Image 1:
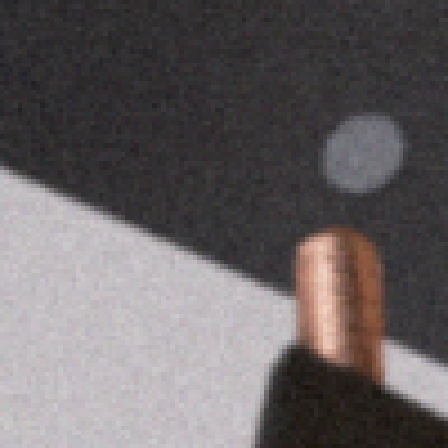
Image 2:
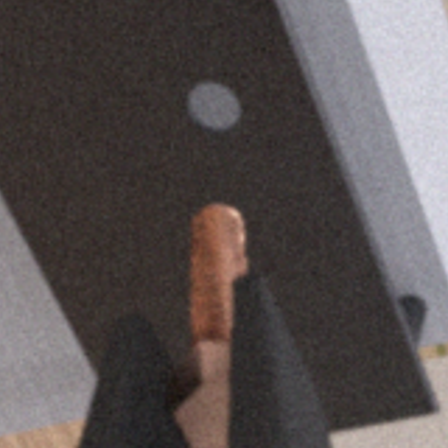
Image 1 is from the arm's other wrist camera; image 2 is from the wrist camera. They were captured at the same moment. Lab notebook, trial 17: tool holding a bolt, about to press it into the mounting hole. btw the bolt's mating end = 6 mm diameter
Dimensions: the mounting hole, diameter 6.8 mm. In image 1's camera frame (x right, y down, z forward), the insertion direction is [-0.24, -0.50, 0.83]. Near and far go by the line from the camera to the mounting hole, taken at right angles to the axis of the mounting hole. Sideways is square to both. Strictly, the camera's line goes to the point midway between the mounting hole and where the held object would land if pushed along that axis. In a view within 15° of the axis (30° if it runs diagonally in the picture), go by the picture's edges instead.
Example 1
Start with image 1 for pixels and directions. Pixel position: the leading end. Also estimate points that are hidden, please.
(338, 263)
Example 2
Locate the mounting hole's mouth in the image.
(365, 157)
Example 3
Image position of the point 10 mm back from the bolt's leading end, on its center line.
(339, 338)
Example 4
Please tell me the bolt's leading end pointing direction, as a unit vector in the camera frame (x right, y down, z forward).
[-0.03, -0.64, 0.77]
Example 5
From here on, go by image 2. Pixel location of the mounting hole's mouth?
(213, 108)
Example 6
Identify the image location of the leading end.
(217, 226)
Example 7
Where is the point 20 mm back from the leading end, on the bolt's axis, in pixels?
(220, 324)
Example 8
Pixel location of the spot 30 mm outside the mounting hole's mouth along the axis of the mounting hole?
(147, 228)
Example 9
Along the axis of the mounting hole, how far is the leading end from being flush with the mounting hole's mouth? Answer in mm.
21.1 mm
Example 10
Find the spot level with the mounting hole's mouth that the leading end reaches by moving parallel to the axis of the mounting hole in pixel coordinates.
(257, 143)
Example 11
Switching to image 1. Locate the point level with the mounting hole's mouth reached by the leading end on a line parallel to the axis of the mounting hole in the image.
(279, 166)
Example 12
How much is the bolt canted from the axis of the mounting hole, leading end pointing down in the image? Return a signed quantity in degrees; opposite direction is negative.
-9
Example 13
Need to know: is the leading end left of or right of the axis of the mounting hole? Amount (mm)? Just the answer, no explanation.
Left, 6.9 mm
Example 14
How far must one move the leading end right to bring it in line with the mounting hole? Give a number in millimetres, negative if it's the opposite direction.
6.9
